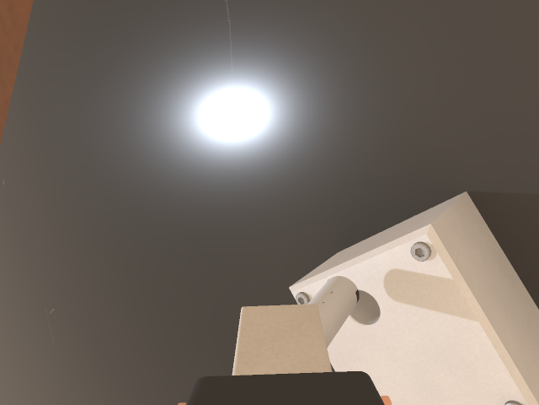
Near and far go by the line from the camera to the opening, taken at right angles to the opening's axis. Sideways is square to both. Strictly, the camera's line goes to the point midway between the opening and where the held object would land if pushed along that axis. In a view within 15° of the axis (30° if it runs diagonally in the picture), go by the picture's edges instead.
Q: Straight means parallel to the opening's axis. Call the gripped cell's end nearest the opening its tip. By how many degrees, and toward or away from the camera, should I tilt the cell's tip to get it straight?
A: 5 degrees, toward the camera.
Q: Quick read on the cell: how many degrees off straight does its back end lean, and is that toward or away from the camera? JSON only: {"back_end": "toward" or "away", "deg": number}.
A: {"back_end": "toward", "deg": 5}
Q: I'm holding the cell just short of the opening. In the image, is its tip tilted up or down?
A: Up
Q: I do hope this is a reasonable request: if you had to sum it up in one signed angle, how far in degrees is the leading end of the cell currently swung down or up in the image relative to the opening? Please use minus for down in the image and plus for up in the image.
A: +7°
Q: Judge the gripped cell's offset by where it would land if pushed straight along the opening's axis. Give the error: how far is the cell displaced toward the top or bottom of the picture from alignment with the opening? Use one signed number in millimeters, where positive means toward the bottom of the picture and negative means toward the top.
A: -7.4 mm
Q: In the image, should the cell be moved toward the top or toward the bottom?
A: Bottom
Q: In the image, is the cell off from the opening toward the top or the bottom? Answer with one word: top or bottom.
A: top
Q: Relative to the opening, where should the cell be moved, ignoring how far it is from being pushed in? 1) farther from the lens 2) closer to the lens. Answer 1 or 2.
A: 1
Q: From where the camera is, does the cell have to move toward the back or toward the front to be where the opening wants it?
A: back
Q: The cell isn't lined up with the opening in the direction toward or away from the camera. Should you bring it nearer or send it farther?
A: Farther
